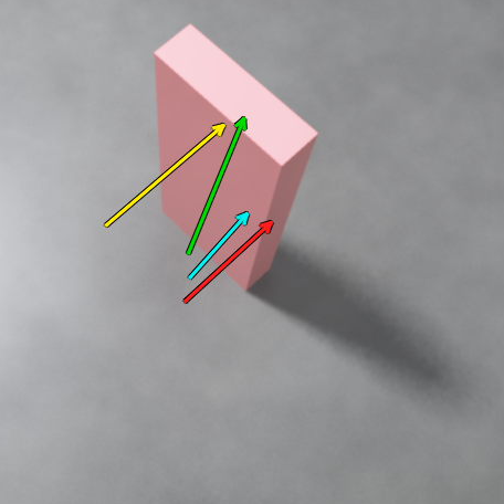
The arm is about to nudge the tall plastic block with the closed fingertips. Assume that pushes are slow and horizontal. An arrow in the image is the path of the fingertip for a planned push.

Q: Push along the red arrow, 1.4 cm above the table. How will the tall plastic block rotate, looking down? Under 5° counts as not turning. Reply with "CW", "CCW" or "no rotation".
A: CCW
